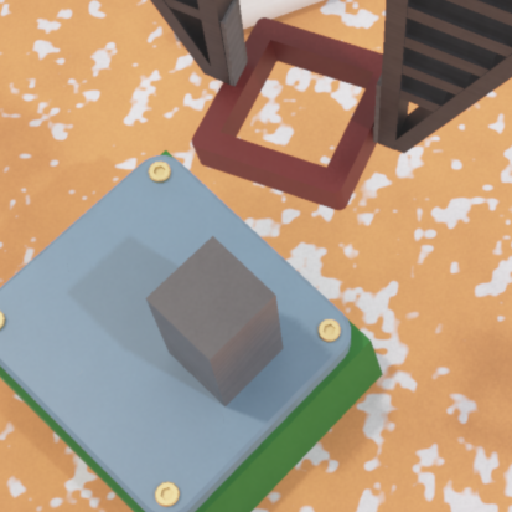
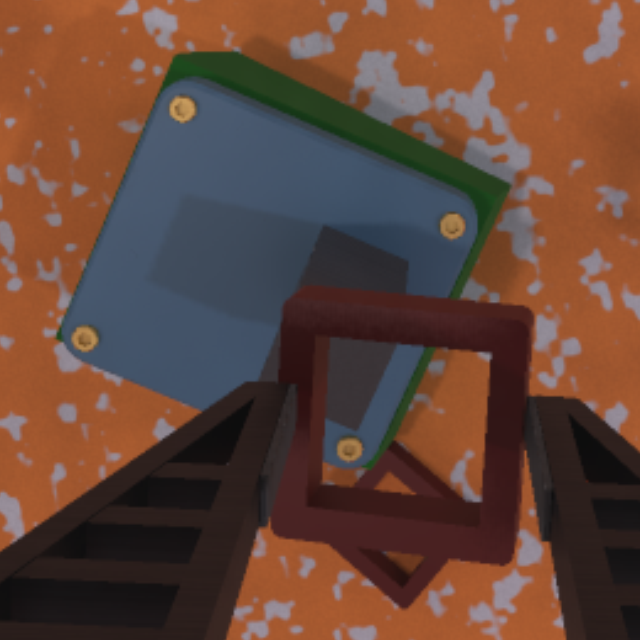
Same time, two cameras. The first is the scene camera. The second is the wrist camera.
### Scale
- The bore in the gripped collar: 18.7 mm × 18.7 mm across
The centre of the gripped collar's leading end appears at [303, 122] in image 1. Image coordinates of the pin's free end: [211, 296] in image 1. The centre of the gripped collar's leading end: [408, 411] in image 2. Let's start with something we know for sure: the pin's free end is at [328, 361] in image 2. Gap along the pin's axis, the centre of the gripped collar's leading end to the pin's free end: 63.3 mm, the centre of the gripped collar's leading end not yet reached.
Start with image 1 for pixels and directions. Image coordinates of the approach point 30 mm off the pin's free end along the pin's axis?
[197, 249]
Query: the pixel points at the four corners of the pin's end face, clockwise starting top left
[145, 298], [212, 235], [275, 294], [209, 359]
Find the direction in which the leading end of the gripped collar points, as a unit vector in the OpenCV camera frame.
[0.01, 0.52, 0.86]
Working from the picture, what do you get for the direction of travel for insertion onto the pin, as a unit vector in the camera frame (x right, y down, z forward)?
[-0.12, 0.41, 0.90]
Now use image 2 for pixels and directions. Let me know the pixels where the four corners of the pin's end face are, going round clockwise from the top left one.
[298, 289], [402, 333], [357, 431], [254, 388]
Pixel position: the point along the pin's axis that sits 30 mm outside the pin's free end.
[309, 436]
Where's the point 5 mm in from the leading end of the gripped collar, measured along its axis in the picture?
[399, 426]
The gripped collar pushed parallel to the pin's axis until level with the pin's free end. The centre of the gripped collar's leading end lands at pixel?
[418, 258]
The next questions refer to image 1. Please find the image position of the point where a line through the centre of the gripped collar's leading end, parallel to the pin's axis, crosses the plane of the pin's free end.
[310, 243]
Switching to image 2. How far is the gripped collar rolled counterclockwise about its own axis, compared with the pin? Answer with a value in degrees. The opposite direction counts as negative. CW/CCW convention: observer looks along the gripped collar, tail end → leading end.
21
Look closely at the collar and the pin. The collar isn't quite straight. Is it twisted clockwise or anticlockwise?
anticlockwise
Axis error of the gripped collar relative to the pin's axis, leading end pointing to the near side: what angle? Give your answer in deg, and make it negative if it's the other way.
-2
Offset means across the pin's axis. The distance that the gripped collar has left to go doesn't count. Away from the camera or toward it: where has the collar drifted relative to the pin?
Toward it
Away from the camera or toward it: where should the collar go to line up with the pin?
Away from it
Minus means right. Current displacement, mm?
-12 mm
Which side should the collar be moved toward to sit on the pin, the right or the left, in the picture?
left
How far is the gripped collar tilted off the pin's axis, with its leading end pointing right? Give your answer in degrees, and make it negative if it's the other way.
10
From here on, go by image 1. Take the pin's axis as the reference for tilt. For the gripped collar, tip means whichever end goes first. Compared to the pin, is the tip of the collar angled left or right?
Right.
